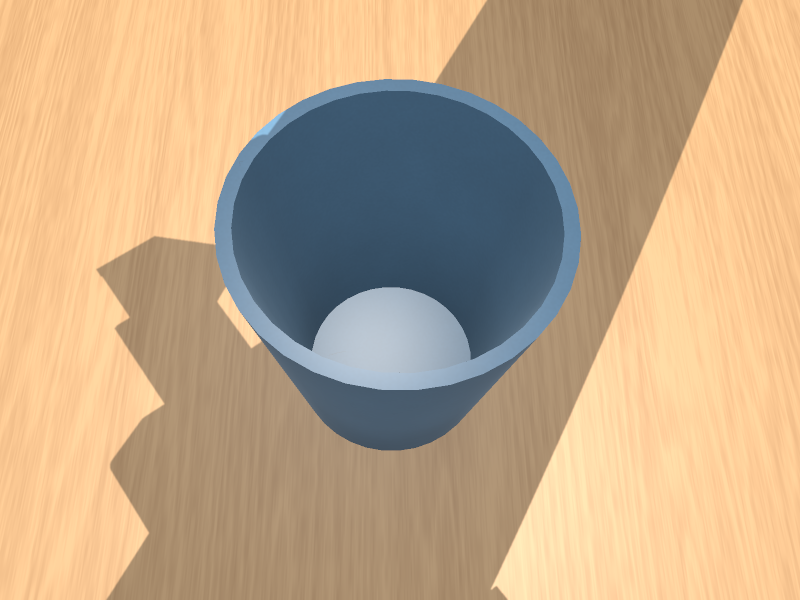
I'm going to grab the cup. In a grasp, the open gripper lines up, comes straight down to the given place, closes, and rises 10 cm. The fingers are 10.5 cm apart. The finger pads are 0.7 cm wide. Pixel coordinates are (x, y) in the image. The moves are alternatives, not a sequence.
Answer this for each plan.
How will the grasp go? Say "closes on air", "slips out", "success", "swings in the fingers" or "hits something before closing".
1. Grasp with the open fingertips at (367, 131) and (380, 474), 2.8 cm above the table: success
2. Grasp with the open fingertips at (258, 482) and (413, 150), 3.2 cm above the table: success
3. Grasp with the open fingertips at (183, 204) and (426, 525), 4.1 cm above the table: slips out
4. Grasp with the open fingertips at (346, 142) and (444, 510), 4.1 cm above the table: success
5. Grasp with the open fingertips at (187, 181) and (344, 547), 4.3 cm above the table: slips out
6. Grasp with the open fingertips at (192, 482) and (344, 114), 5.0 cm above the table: slips out
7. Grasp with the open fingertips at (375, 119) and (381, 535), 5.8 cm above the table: success
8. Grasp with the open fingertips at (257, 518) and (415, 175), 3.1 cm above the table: success
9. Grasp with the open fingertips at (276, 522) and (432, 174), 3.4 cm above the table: success
